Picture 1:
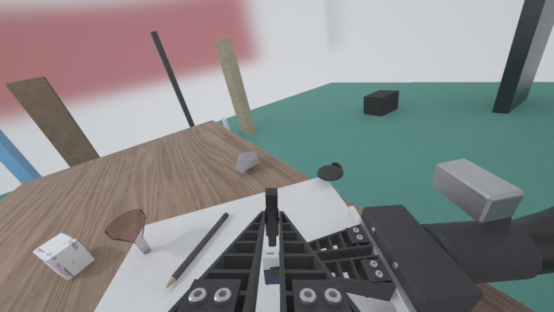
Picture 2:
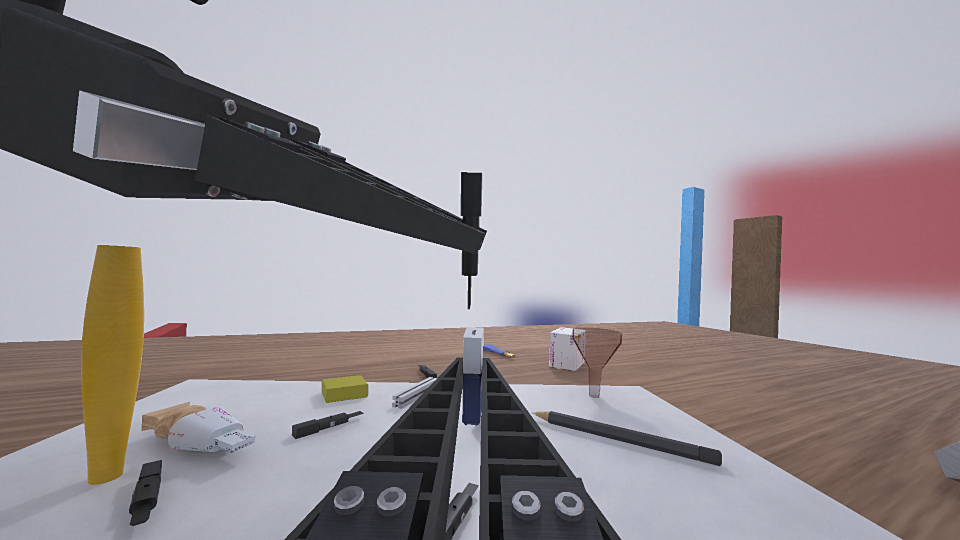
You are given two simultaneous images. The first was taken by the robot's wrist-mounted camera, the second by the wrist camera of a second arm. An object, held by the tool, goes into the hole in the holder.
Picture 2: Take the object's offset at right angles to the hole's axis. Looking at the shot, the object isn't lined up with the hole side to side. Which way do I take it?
Right
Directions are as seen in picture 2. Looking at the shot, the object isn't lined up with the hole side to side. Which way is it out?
Left
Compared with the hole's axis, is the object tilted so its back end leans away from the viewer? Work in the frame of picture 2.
no
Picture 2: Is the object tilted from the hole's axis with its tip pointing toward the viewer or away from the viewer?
away
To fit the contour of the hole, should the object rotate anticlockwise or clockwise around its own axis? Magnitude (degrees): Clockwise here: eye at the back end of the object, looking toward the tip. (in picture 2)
Unclear from this view: somewhere between 7 deg clockwise and 24 deg anticlockwise. I'd look again from closer, or from another side.
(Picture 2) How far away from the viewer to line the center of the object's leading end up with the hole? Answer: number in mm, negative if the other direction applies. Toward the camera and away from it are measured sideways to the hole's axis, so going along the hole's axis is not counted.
2
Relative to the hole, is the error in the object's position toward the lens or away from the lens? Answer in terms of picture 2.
Toward the lens
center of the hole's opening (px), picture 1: [270, 253]
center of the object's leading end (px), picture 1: [272, 246]
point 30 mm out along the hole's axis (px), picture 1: [267, 227]
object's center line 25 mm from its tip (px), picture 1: [272, 222]
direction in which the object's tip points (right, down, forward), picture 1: [0.00, 0.89, 0.46]
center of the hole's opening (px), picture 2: [473, 332]
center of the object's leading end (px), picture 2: [469, 307]
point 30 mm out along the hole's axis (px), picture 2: [475, 260]
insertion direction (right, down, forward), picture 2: [-0.02, 0.99, 0.14]
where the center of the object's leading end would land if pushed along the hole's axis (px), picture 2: [468, 334]
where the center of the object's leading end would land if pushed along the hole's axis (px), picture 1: [273, 255]
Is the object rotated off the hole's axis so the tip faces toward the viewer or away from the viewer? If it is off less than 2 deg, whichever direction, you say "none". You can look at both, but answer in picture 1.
none
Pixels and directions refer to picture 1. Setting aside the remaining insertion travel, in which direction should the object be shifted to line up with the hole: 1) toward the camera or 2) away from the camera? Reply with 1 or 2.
2
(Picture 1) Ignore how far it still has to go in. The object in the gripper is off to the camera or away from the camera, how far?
To the camera, 2 mm.
